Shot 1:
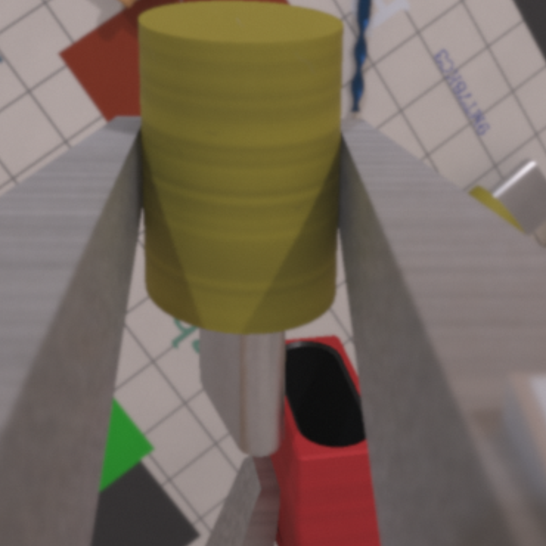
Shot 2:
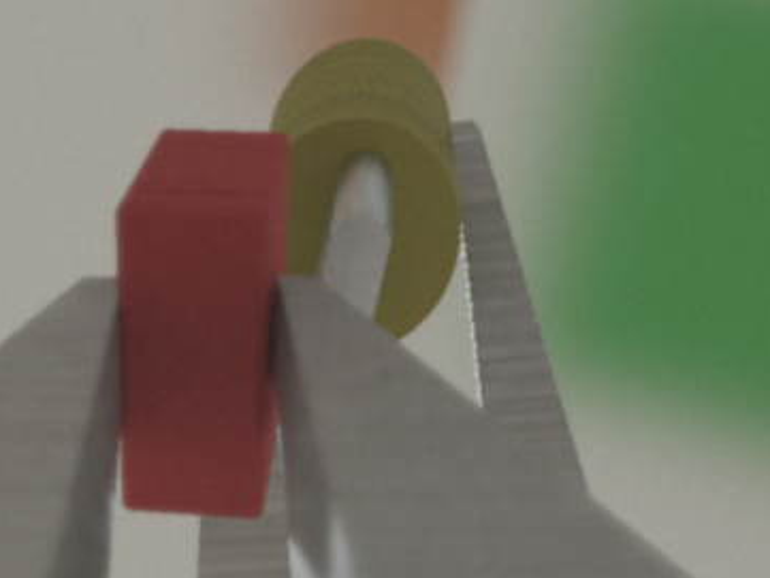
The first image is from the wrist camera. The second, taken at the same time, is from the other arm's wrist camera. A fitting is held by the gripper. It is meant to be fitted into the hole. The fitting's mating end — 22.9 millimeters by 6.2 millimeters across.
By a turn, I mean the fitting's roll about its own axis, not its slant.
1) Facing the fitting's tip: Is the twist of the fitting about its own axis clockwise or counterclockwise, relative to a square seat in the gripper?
Clockwise
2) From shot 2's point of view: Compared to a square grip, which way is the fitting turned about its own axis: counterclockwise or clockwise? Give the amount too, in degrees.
Clockwise, 19°
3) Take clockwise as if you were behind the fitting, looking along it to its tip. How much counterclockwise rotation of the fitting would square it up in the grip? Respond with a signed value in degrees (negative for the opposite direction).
-19
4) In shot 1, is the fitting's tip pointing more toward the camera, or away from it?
Away
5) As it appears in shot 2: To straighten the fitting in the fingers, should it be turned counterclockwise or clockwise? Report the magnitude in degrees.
Counterclockwise, 19°
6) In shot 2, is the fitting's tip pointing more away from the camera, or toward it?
Toward
